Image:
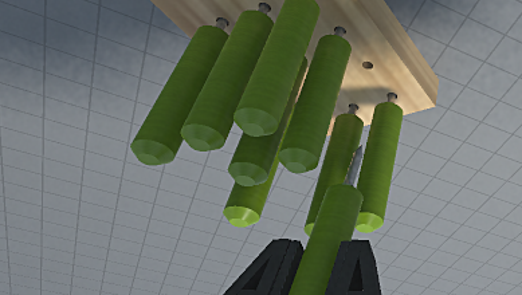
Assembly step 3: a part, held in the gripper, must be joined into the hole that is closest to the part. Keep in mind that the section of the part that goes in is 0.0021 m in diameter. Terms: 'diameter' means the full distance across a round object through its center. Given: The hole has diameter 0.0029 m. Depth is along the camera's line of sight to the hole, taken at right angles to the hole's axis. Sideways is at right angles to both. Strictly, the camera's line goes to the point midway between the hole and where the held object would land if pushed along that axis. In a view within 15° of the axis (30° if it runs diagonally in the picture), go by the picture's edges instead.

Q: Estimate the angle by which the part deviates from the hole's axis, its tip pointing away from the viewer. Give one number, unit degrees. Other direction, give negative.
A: 4.9
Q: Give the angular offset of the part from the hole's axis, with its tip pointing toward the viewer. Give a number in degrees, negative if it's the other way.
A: -4.9
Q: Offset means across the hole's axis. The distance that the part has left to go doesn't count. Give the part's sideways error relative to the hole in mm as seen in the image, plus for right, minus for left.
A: +3.1 mm
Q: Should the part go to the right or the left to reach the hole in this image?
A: The left
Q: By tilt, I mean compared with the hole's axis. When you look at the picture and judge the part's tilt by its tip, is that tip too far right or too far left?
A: The tip is too far right.
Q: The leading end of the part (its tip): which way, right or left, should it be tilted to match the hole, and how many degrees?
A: Left, 3.6°
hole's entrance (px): (367, 65)
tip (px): (361, 145)
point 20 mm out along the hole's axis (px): (352, 122)
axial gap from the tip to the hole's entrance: 27.1 mm
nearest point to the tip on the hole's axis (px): (347, 145)
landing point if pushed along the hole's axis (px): (380, 65)
